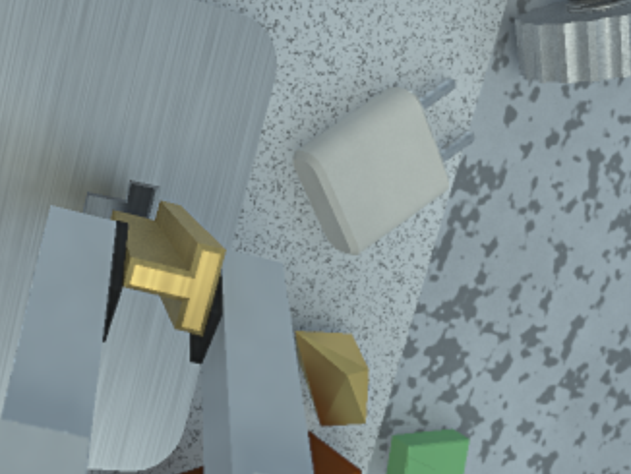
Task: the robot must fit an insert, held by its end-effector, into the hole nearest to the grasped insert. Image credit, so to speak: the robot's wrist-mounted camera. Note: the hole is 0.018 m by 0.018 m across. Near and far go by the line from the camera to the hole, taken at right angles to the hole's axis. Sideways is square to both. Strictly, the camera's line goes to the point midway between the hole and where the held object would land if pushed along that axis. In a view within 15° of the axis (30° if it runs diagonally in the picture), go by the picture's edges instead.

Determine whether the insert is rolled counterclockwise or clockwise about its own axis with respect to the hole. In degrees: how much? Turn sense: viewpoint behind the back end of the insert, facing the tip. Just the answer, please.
clockwise, 1.0°
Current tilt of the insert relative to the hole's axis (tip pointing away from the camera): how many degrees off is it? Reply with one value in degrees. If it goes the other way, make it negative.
16.8
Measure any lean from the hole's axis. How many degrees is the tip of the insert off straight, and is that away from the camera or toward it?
16.8°, away from the camera
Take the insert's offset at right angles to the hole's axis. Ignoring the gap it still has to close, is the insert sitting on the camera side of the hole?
No
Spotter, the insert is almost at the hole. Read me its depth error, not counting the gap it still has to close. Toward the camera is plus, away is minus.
-1 mm
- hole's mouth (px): x=118, y=216
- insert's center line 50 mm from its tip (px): x=160, y=263
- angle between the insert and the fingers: 26.2°
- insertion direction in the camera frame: [-0.39, -0.24, 0.89]
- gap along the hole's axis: 14 mm
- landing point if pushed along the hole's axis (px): x=121, y=217
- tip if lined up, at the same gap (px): x=137, y=227
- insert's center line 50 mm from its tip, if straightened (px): x=232, y=278
